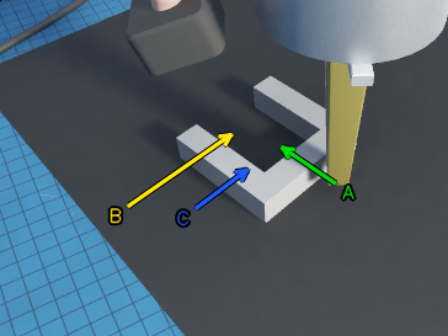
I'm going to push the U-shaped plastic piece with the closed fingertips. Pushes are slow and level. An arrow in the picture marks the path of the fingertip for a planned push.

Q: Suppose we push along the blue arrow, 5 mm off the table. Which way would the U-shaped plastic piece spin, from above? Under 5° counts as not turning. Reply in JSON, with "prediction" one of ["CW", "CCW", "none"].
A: {"prediction": "none"}
